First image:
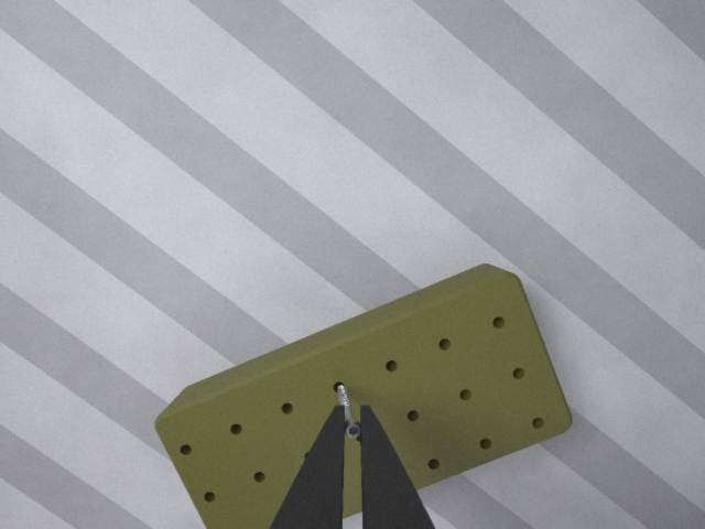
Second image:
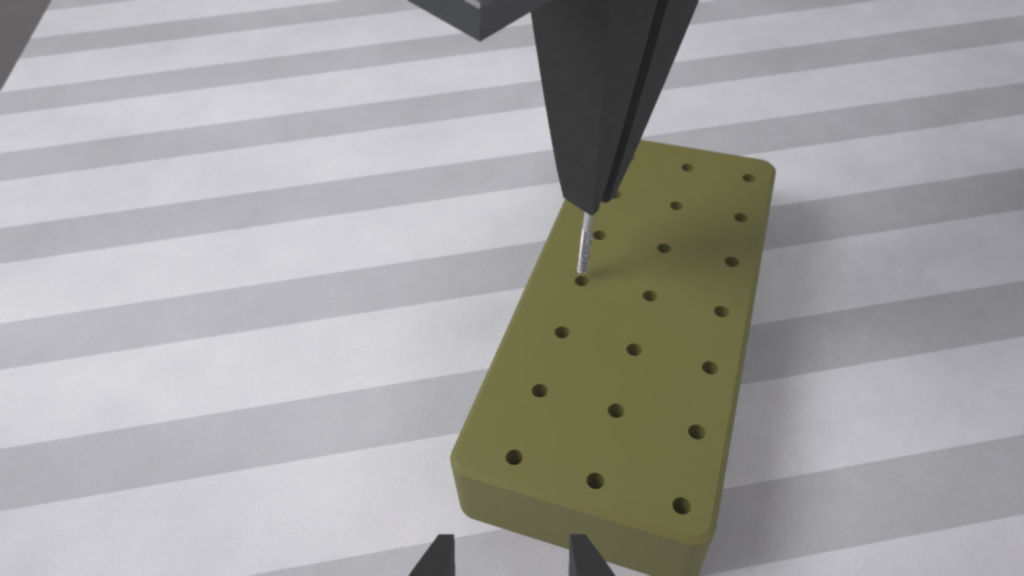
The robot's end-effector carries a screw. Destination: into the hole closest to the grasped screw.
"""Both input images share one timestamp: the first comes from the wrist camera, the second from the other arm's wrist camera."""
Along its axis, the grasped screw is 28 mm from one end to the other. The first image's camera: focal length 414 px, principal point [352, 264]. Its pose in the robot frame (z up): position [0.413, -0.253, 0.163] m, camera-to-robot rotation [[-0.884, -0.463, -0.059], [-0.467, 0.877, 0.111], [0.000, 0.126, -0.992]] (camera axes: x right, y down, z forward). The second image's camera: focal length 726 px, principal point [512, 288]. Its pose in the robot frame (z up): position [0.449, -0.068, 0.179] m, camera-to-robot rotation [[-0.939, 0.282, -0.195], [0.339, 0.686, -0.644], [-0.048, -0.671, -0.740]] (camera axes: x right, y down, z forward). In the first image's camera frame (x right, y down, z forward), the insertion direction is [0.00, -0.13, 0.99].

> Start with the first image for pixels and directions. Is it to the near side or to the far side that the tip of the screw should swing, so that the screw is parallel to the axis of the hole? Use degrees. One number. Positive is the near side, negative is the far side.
1

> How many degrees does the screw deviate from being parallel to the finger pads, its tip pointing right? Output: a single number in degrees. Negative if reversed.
-8

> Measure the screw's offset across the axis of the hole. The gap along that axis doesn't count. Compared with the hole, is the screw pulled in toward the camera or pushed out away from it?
Pulled in

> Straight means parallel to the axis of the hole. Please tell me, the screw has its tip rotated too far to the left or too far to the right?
Too far to the left.

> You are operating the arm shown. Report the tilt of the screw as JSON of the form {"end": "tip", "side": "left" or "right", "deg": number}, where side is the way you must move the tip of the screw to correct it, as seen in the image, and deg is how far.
{"end": "tip", "side": "right", "deg": 8}

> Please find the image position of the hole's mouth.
[339, 387]

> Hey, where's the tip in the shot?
[341, 389]

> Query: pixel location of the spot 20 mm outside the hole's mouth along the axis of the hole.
[337, 415]

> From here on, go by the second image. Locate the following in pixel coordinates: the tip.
[581, 270]

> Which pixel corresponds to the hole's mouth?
[581, 280]

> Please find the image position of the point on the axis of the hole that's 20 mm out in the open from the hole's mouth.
[583, 230]

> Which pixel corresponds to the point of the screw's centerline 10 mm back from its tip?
[585, 242]

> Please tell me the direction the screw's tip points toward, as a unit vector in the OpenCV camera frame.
[-0.05, 0.75, 0.66]

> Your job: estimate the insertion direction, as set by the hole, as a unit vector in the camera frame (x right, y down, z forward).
[0.05, 0.67, 0.74]

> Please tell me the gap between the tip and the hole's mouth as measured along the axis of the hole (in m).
0.0031

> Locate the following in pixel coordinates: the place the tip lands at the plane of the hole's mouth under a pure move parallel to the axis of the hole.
[581, 277]

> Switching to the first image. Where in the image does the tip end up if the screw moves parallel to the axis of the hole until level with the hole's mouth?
[341, 385]
